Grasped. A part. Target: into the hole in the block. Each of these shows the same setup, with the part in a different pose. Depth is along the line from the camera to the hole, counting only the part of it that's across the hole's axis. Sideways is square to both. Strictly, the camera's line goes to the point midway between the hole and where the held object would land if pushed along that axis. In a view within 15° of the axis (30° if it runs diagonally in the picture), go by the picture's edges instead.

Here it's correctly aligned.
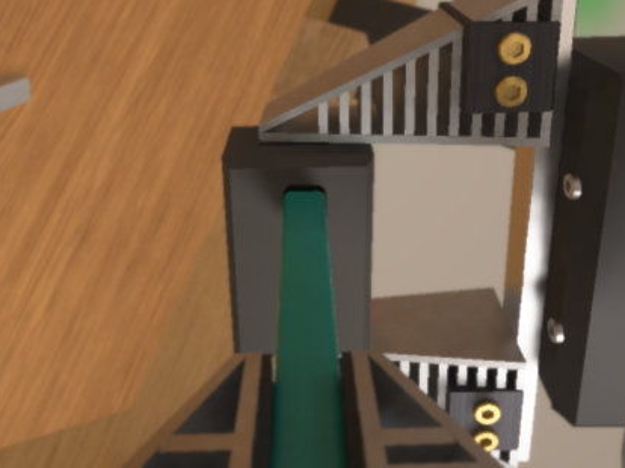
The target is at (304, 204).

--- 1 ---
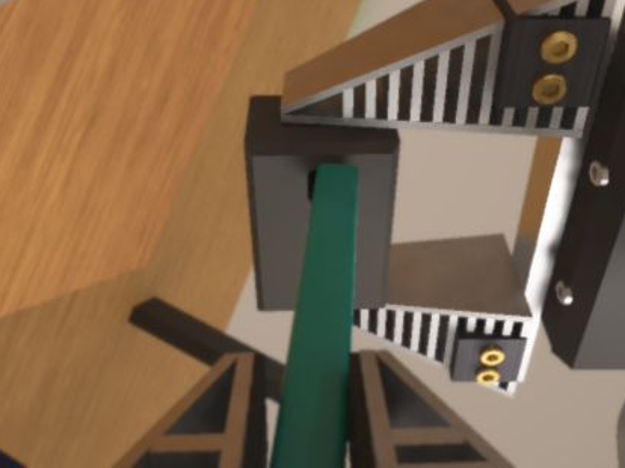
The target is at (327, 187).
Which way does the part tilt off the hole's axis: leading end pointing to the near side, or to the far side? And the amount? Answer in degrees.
7° to the far side
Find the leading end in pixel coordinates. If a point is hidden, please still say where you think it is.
(337, 180)
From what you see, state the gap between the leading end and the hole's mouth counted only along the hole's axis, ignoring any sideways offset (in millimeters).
2

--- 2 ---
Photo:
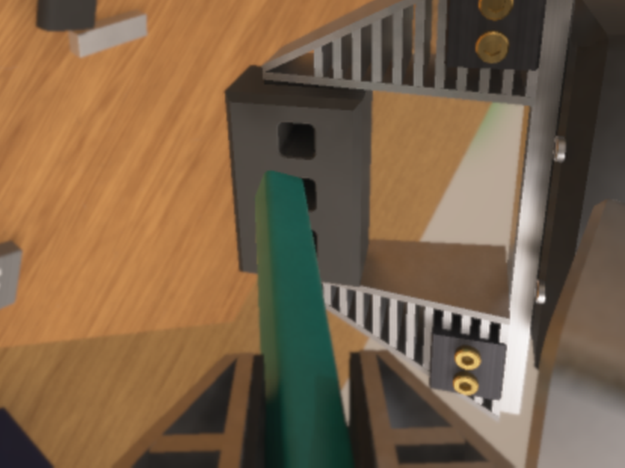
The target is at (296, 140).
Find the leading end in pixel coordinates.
(278, 189)
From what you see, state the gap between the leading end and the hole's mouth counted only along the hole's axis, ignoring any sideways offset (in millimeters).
15

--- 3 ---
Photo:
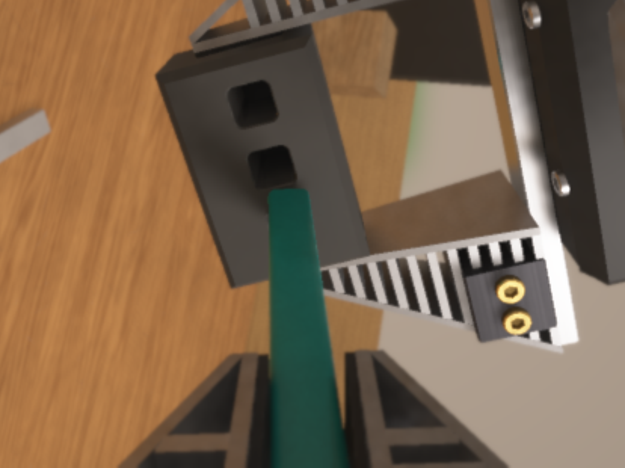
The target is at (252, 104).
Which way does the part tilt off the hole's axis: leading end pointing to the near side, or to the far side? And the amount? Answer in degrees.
1° to the near side
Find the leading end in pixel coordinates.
(288, 206)
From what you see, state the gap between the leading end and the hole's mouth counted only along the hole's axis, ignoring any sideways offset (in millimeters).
1

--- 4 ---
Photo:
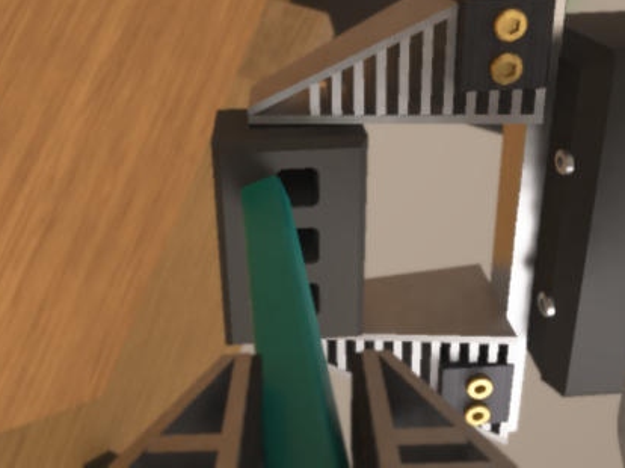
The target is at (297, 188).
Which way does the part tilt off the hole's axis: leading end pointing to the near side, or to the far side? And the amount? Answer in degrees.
2° to the near side
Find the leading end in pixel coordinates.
(265, 196)
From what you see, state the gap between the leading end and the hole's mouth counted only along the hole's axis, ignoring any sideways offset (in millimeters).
0

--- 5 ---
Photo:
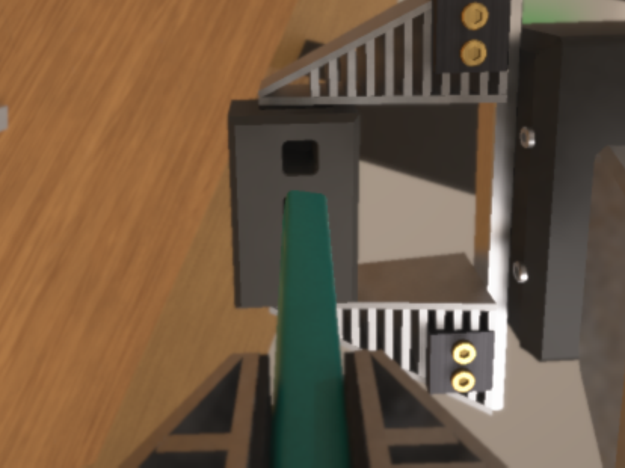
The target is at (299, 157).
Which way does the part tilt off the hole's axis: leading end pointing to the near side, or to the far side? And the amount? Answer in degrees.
5° to the near side
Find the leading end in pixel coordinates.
(304, 208)
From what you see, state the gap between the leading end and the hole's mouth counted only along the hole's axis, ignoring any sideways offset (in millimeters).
20

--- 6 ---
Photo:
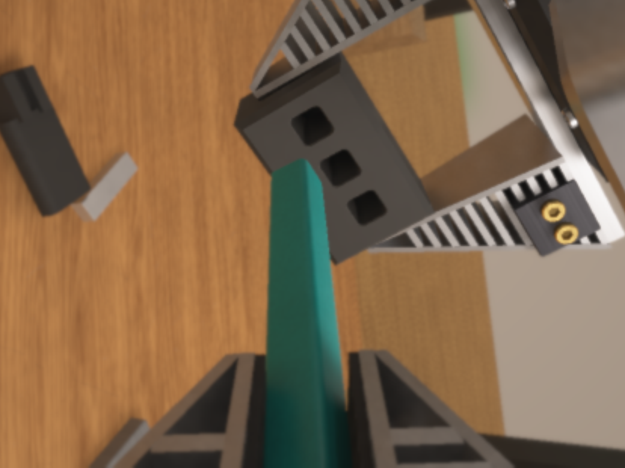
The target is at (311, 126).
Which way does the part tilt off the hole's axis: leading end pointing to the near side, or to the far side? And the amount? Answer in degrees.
5° to the near side
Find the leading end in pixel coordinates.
(296, 179)
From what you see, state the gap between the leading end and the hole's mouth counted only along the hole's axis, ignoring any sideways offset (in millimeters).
29

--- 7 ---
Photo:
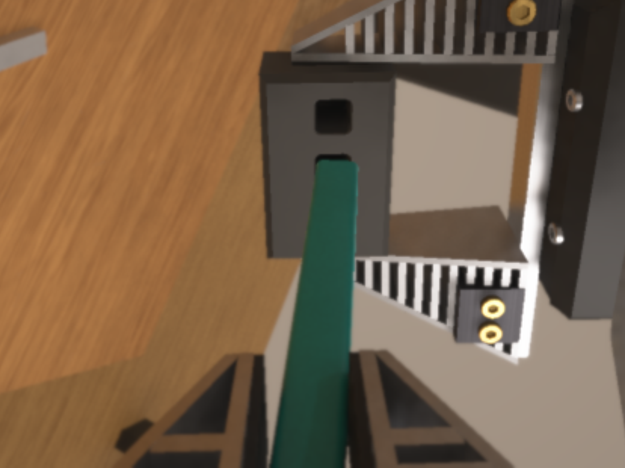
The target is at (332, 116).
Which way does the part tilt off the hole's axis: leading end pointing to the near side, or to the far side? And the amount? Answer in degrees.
5° to the near side
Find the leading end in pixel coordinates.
(337, 176)
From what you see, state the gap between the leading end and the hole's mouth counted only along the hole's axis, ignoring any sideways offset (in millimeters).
20
